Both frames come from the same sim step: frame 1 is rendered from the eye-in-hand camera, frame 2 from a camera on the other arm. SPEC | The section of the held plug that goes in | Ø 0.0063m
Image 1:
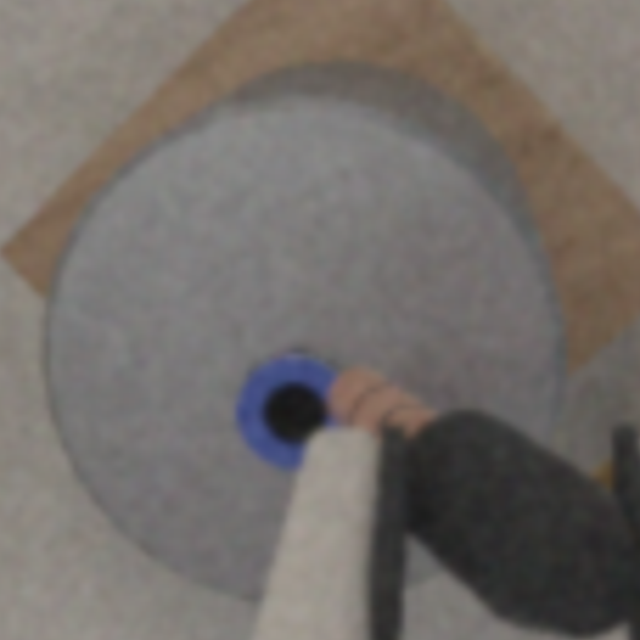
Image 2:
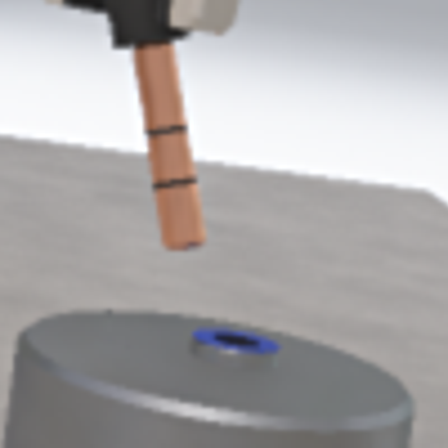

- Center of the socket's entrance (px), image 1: (295, 414)
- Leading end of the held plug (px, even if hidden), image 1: (356, 398)
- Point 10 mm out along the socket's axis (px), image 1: (285, 443)
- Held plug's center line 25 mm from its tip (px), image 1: (440, 465)
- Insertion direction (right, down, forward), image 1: [0.00, -0.27, 0.96]
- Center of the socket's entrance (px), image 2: (236, 340)
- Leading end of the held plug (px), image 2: (185, 249)
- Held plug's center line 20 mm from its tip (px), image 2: (163, 110)
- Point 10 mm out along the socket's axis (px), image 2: (245, 272)
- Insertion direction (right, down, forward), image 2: [-0.13, 0.99, 0.08]
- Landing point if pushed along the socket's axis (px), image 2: (174, 330)
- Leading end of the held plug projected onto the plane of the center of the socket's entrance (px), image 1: (363, 366)

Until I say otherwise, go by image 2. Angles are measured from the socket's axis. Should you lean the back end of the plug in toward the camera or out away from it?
toward

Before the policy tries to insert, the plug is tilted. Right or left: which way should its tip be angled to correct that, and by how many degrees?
Left, 17 degrees

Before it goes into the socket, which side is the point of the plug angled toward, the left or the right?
It's angled toward the right.
